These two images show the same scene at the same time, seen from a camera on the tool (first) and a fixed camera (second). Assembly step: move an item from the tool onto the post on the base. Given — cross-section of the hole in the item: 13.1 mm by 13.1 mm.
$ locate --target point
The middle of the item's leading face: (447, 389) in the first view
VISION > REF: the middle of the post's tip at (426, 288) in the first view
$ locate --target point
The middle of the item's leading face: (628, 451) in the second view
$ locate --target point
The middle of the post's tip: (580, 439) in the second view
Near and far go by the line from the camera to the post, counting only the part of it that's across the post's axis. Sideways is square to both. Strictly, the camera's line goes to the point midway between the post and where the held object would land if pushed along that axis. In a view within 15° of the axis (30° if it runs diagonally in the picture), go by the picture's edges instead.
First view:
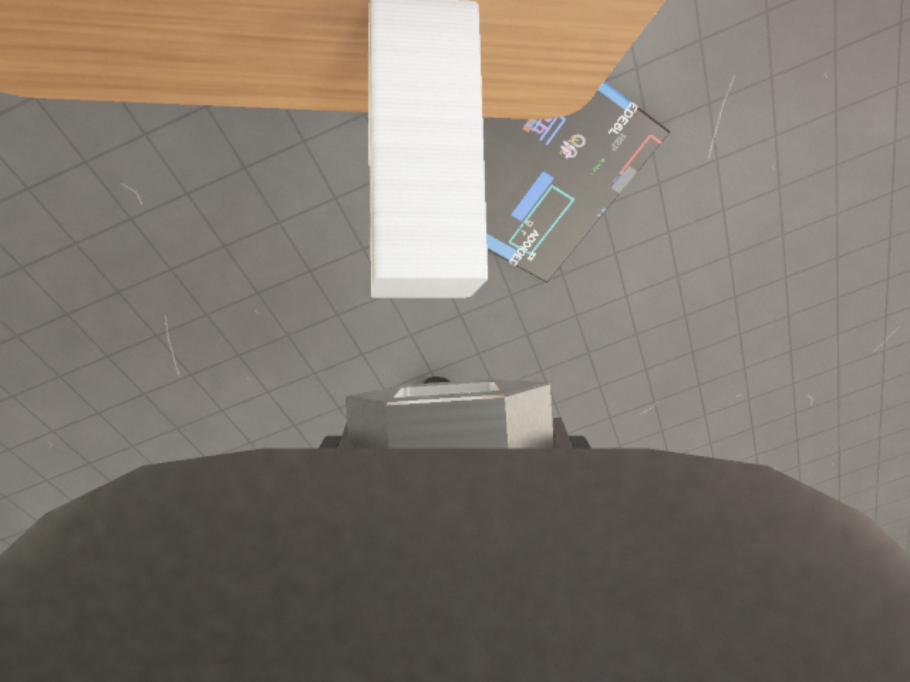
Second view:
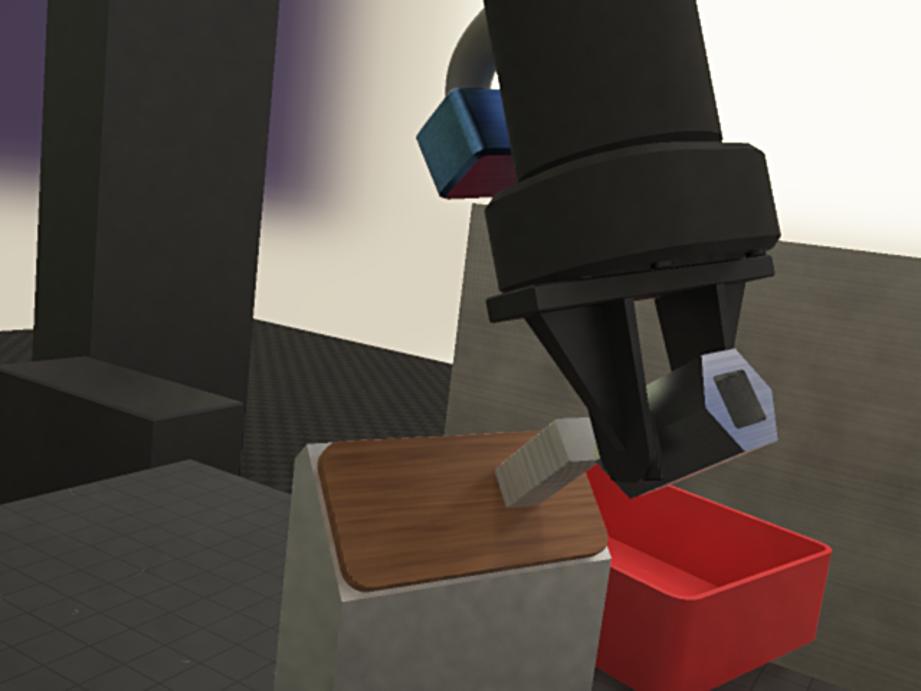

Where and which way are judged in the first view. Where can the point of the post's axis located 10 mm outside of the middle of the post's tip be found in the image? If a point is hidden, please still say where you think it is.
(428, 372)

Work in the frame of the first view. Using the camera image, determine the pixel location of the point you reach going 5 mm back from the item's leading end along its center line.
(449, 426)

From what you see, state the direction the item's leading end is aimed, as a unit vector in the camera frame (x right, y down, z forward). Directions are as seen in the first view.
[-0.07, -1.00, -0.02]

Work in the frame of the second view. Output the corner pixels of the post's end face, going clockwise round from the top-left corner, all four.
(554, 418), (589, 417), (605, 458), (569, 461)

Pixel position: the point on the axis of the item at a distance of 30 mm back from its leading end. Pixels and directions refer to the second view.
(715, 409)

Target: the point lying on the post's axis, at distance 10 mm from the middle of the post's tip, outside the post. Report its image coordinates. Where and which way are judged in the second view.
(601, 422)

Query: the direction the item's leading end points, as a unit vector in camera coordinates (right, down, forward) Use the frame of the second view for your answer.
[-0.55, 0.41, 0.73]

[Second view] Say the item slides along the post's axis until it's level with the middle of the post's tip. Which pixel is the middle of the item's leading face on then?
(601, 469)

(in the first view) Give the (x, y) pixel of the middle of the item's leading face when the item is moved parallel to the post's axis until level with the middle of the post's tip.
(444, 301)

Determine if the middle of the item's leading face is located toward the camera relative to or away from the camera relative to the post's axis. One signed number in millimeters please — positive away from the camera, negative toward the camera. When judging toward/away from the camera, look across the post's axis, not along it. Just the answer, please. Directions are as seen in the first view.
9.7

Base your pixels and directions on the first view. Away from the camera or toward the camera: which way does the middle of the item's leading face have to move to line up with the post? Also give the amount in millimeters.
toward, 9.7 mm

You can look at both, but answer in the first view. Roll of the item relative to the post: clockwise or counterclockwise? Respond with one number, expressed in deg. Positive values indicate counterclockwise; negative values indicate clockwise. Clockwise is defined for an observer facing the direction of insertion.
10

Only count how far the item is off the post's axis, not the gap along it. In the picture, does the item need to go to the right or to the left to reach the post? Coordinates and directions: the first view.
It needs to go to the left.

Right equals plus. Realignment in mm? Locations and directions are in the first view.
-2.3 mm

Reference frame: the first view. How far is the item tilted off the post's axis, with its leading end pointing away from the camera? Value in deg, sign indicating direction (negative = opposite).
-7

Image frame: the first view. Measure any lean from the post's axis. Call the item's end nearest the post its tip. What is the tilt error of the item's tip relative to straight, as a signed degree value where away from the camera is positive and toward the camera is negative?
-7°
